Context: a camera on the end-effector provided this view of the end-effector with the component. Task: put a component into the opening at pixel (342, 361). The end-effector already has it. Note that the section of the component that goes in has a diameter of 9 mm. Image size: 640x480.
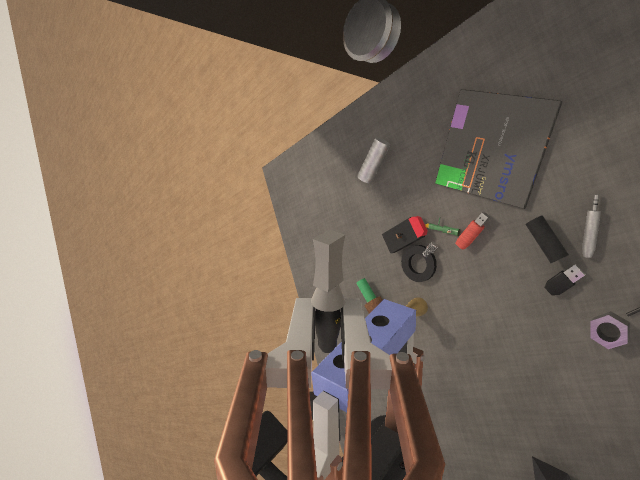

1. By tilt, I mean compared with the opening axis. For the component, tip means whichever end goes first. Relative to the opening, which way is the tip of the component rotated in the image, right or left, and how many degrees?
Left, 5 degrees
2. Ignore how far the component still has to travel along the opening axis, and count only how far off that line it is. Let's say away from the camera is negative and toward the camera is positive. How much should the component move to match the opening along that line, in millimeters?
-11 mm
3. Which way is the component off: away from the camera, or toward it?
toward
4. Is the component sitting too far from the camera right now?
No
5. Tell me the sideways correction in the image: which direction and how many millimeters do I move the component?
Right, 7 mm
